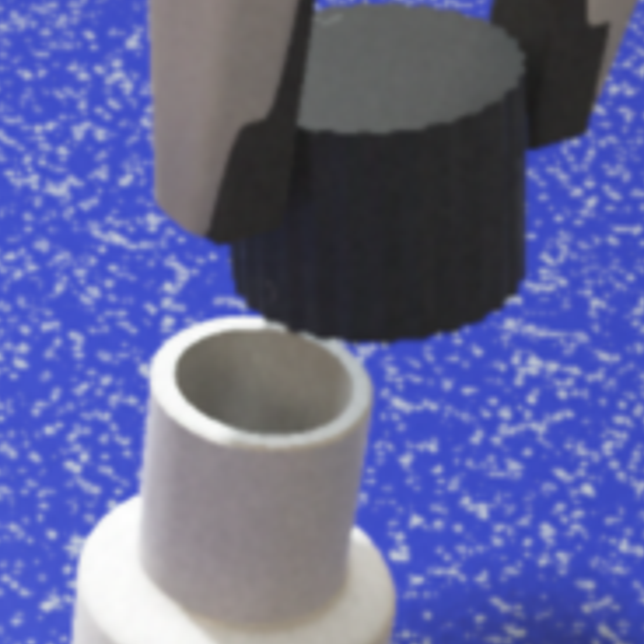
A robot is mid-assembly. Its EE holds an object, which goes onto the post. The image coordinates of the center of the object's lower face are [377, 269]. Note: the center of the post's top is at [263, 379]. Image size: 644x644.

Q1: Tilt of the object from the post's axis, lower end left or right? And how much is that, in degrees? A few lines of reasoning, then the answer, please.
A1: Lower end at [377, 269]
10 mm back along its center line: [374, 168]
If it were straight, that would be at [392, 173]
The difference has a component of 18.1 px left
At about 11.69 px/mm, that's 18.1 / 11.69 = 1.5 mm
Its upper end leans asin(1.5 / 10) = 9° that way, so its lower end points right
=> right, 9°

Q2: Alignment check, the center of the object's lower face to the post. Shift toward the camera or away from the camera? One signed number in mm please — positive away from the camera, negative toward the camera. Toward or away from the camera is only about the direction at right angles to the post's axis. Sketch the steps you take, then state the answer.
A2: Lower end at [377, 269], post at [263, 379]
Gap along the axis ≈ 8.4 mm
Pushed straight on, it lands at [366, 345]
Its miss has a component of 48.2 px away from the camera
Scale that way ≈ 6.56 px/mm
Offset = 48.2 / 6.56 = 7.3 mm
=> -7.3

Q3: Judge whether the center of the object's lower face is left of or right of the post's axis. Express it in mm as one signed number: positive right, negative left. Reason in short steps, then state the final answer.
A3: Lower end at [377, 269], post at [263, 379]
Gap along the axis ≈ 8.4 mm
Pushed straight on, it lands at [366, 345]
Its miss has a component of 97.3 px right
Scale that way ≈ 11.33 px/mm
Offset = 97.3 / 11.33 = 8.6 mm
=> 8.6
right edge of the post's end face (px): [373, 395]
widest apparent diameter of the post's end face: 223 px
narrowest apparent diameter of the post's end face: 131 px
